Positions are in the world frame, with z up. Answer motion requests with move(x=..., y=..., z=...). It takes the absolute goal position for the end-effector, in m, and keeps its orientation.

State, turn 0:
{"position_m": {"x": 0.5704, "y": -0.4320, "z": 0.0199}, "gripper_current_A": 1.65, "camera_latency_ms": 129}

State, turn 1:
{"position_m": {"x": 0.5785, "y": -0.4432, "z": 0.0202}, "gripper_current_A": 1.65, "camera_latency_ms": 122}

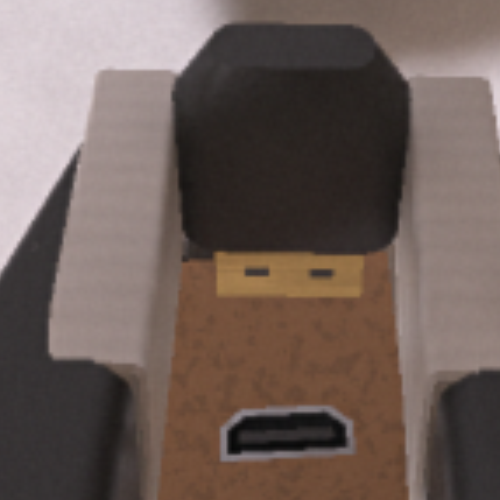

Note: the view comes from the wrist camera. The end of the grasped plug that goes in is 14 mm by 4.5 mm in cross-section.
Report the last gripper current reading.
1.65 A
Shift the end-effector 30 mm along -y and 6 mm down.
move(x=0.5785, y=-0.4732, z=0.0142)
